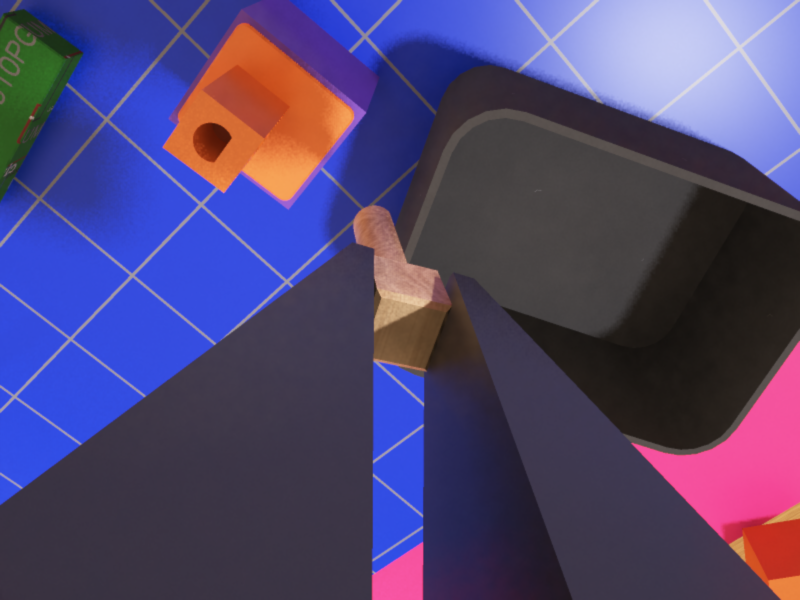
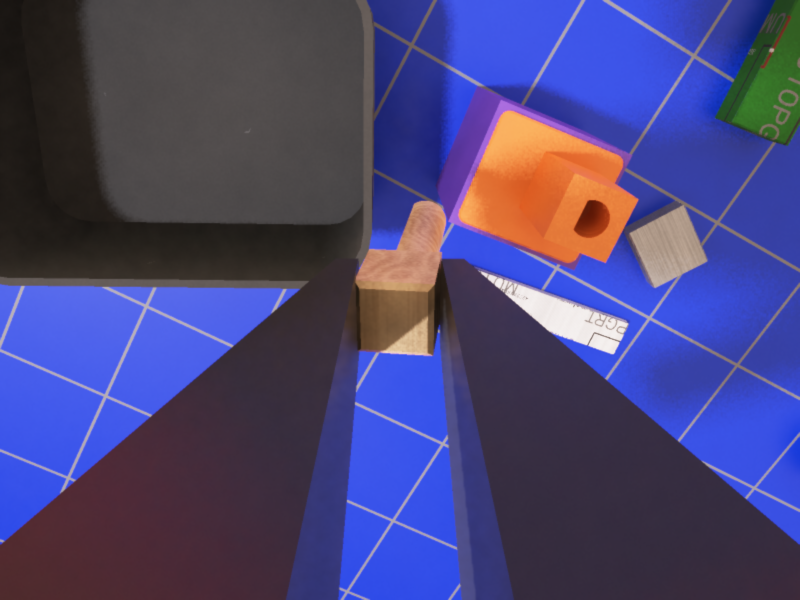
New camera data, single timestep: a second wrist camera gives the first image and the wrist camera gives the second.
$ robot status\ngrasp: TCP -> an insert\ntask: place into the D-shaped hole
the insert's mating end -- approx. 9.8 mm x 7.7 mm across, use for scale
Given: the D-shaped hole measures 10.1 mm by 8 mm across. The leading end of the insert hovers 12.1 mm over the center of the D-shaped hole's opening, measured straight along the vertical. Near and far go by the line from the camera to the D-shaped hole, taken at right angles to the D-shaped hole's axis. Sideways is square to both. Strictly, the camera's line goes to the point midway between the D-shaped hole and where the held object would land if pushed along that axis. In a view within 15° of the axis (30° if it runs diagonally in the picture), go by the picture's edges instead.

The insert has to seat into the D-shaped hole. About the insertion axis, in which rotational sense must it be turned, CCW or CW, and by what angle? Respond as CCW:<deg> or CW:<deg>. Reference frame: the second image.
CW:22
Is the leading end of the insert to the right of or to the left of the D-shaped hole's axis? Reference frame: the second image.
left
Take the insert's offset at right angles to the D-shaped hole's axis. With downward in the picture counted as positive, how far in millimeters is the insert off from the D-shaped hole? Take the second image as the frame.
-3.1 mm
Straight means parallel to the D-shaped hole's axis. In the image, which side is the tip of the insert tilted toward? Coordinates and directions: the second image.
Right
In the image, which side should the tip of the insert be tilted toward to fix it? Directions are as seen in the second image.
Left
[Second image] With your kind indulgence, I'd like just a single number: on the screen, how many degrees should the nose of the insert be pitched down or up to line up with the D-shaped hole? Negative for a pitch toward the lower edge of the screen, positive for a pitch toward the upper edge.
-4°
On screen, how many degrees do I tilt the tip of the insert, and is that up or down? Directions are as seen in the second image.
4°, down
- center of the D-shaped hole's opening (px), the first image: (213, 142)
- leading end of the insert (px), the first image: (373, 224)
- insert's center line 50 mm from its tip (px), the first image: (400, 321)
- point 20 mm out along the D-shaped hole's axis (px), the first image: (188, 167)
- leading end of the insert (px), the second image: (425, 220)
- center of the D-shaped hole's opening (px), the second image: (590, 219)
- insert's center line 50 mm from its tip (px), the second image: (397, 309)
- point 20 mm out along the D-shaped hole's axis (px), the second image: (614, 240)
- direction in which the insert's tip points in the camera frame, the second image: [0.13, -0.42, 0.90]
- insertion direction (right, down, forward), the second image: [-0.03, -0.35, 0.94]
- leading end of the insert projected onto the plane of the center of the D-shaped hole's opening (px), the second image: (422, 208)
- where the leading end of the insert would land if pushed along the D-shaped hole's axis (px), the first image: (377, 207)
